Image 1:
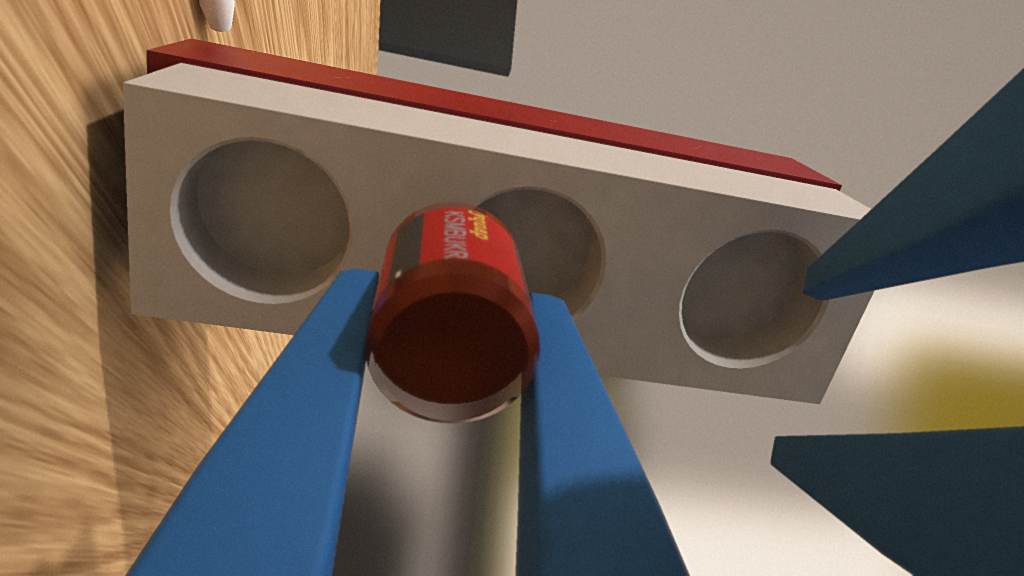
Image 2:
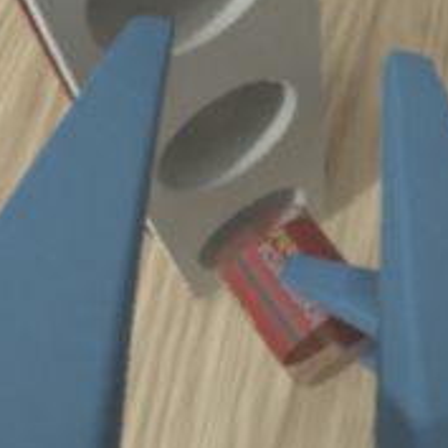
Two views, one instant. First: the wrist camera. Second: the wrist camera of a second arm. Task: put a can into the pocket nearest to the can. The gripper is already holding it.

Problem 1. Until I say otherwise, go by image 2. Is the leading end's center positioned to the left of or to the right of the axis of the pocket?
Left
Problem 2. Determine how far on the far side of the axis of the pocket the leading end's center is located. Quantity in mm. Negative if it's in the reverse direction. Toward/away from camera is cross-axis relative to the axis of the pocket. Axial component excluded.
+16.8
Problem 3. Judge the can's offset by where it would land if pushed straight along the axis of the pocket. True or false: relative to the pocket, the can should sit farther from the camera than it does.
False
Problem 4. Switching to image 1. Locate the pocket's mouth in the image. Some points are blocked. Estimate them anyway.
(525, 266)
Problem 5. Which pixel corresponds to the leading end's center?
(452, 262)
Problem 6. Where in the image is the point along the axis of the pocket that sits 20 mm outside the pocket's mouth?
(535, 306)
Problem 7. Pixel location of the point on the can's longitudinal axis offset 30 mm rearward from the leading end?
(453, 338)
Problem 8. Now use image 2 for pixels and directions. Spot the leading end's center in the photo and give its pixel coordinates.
(256, 235)
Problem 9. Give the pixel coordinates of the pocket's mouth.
(228, 139)
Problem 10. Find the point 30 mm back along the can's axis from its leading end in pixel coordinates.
(331, 335)
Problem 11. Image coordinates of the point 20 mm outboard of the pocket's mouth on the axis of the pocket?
(278, 206)
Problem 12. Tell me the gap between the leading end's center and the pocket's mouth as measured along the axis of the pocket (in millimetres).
16.3 mm
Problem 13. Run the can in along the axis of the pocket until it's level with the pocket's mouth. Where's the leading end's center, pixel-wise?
(219, 184)
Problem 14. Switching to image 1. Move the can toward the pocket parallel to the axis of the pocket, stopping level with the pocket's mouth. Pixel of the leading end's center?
(451, 233)
